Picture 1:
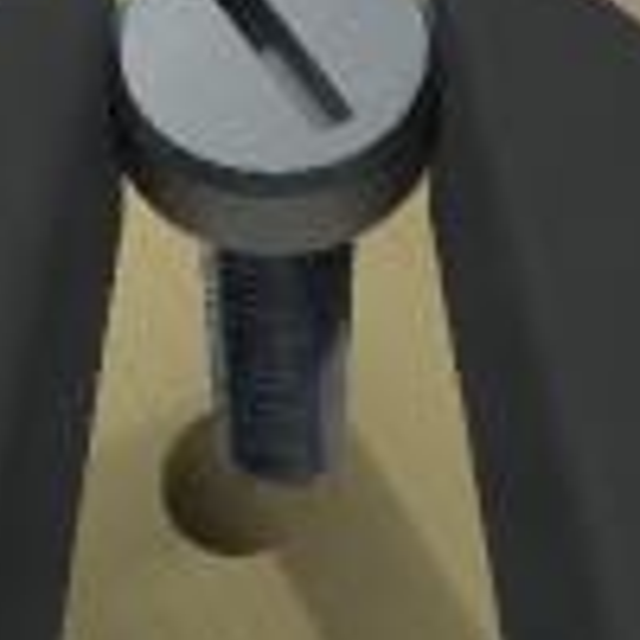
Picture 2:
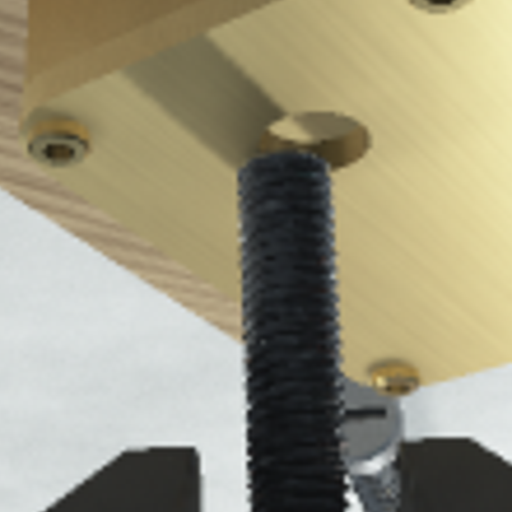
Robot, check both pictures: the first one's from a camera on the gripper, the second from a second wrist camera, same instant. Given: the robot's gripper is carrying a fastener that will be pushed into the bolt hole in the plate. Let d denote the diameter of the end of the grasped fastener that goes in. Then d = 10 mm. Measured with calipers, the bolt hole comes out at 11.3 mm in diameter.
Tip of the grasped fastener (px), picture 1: (280, 428)
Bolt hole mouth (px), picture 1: (237, 481)
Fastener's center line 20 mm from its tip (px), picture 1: (278, 291)
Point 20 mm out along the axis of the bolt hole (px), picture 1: (231, 375)
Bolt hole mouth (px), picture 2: (314, 143)
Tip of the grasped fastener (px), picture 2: (284, 169)
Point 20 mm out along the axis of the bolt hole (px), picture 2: (324, 319)
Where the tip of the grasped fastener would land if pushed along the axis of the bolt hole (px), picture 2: (284, 164)
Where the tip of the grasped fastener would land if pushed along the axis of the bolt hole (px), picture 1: (280, 431)
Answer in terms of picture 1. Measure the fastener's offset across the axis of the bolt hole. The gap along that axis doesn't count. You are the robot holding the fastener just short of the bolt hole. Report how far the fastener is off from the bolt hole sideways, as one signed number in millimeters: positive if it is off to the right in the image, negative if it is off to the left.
+3.3 mm
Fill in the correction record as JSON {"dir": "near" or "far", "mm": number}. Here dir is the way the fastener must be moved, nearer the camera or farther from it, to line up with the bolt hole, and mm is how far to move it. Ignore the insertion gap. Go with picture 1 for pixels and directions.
{"dir": "near", "mm": 3.7}
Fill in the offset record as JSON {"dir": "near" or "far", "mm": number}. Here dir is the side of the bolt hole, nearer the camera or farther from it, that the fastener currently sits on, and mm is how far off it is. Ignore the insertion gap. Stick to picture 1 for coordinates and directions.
{"dir": "far", "mm": 3.7}
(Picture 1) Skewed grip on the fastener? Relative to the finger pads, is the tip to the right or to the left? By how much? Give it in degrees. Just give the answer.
0.2° right
